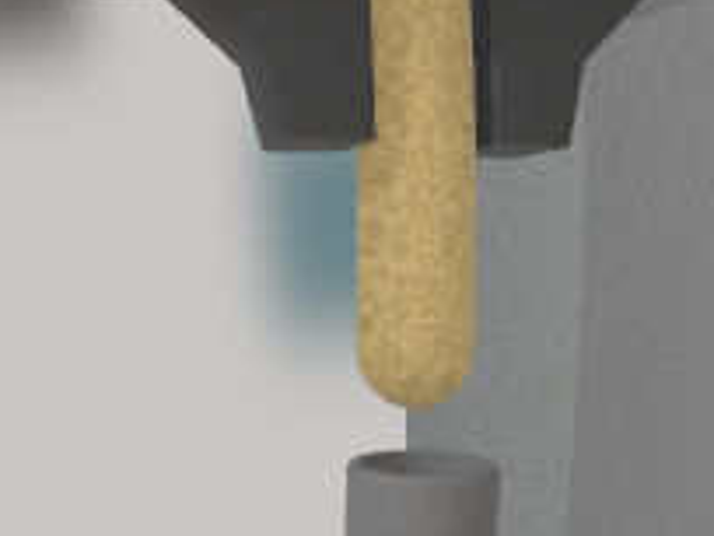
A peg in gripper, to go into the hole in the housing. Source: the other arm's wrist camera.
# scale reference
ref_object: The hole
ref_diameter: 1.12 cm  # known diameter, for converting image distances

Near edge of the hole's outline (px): (424, 475)
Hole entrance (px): (424, 462)
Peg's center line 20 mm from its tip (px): (416, 181)
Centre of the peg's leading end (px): (413, 407)
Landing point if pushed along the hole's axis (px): (412, 456)
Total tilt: 0°
